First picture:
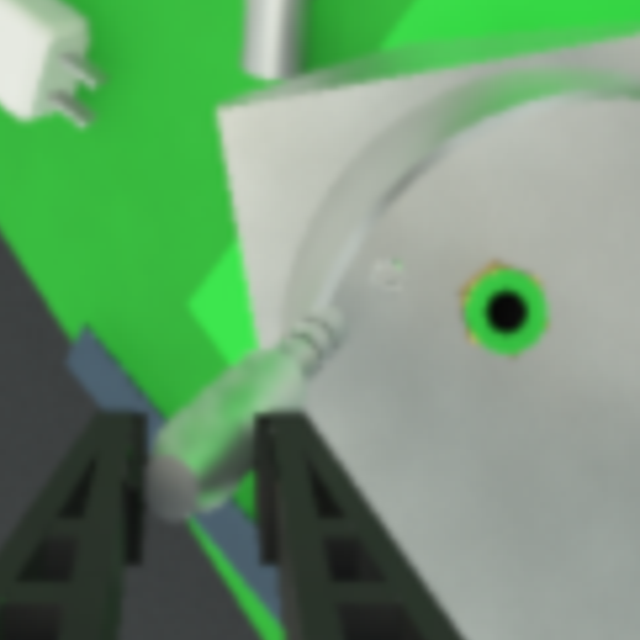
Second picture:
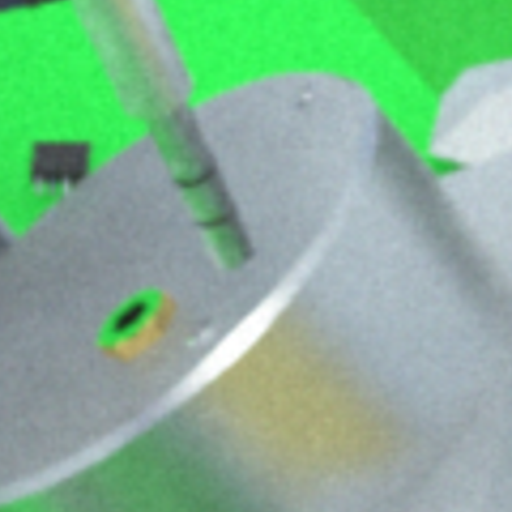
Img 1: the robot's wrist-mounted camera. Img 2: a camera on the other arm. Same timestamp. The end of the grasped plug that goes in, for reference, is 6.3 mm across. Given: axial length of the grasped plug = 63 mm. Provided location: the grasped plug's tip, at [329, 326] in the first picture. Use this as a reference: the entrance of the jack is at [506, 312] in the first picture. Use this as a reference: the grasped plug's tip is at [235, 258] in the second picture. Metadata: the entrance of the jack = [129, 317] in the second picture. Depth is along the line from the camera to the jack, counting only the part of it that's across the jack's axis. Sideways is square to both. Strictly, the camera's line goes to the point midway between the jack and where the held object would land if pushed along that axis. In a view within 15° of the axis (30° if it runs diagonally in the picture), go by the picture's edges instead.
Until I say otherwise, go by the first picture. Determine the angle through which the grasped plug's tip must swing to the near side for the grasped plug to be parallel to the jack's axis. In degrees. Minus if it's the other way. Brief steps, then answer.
Tip at [329, 326]
50 mm back along its center line: [214, 442]
If it were straight, that would be at [375, 463]
The difference has a component of 90.2 px to the near side
At about 9.35 px/mm, that's 90.2 / 9.35 = 9.6 mm
Its rear end leans asin(9.6 / 50) = 11° that way, so its tip points to the far side
Final answer: 11

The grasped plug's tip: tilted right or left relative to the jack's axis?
Right

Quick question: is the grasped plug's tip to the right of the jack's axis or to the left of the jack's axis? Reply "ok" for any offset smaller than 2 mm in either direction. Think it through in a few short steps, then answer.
Tip at [329, 326], jack at [506, 312]
Gap along the axis ≈ 4.9 mm
Pushed straight in, it lands at [325, 316]
Its miss has a component of 158.5 px left
Scale that way ≈ 6.62 px/mm
Offset = 158.5 / 6.62 = 23.9 mm
Final answer: Left
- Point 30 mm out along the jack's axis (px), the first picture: [562, 379]
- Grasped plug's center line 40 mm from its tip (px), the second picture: [130, 37]
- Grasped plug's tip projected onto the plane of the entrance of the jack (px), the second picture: [257, 283]

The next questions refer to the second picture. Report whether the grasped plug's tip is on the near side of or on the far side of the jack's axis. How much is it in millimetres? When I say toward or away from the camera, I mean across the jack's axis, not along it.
Near side, 20.9 mm

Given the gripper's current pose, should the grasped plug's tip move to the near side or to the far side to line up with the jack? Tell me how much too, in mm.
Far side, 20.9 mm

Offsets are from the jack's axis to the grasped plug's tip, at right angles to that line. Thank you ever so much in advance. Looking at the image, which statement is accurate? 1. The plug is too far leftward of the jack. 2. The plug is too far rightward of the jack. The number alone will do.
2

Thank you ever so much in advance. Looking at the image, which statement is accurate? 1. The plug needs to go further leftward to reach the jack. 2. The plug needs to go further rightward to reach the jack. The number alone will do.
1
